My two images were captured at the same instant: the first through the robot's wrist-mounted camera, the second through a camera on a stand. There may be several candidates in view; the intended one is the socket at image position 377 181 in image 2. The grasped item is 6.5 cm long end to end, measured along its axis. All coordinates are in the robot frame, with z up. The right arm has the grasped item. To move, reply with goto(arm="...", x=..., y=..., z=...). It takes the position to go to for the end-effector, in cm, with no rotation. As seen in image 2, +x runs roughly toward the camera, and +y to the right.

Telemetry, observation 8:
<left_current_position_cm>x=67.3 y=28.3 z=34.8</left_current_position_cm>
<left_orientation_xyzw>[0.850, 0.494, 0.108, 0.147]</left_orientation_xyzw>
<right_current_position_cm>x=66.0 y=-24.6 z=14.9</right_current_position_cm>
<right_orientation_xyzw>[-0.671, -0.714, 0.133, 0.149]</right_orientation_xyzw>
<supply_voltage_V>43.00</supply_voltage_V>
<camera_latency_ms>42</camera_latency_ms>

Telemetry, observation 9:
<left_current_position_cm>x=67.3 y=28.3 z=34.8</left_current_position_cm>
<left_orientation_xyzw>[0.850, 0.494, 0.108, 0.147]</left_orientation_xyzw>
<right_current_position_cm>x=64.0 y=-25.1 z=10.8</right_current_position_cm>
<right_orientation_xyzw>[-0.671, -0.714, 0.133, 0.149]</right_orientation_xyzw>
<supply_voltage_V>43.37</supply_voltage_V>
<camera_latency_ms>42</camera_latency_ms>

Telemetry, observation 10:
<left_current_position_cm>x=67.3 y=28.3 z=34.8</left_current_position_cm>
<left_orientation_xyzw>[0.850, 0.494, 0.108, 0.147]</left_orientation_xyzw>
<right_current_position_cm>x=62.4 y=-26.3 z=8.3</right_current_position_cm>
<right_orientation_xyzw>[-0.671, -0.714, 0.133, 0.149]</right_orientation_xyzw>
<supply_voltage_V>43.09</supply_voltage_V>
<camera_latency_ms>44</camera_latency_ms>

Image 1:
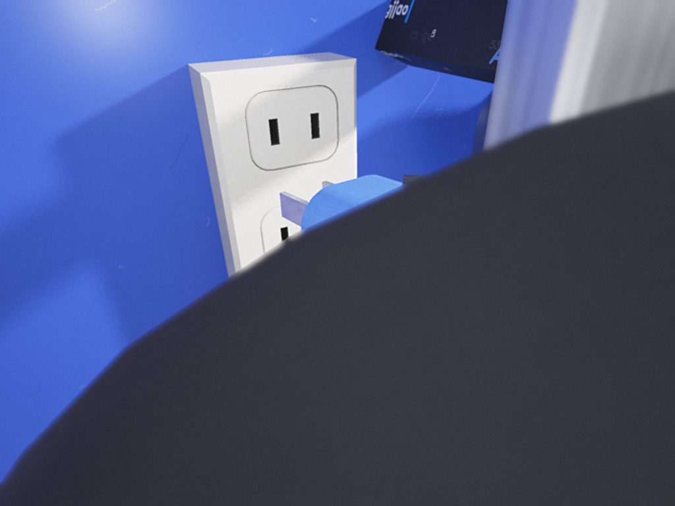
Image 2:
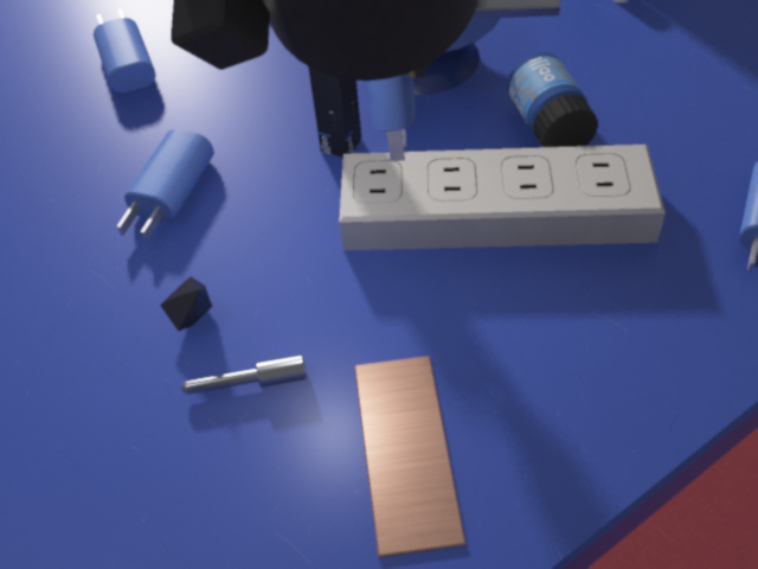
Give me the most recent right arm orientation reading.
[-0.671, -0.714, 0.133, 0.149]

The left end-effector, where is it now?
x=67.3 y=28.3 z=34.8

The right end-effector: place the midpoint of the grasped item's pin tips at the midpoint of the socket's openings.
goto(arm="right", x=61.7, y=-27.4, z=5.9)

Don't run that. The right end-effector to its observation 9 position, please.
goto(arm="right", x=64.0, y=-25.1, z=10.8)
